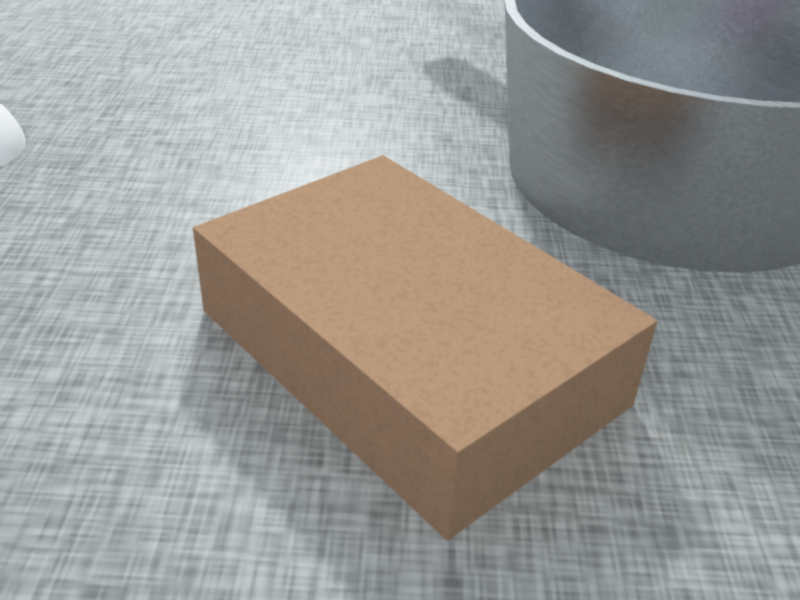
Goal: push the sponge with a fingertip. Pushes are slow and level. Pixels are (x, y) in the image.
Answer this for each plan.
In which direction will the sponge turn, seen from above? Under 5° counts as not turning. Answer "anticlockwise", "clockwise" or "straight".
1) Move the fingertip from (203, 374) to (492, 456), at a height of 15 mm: anticlockwise
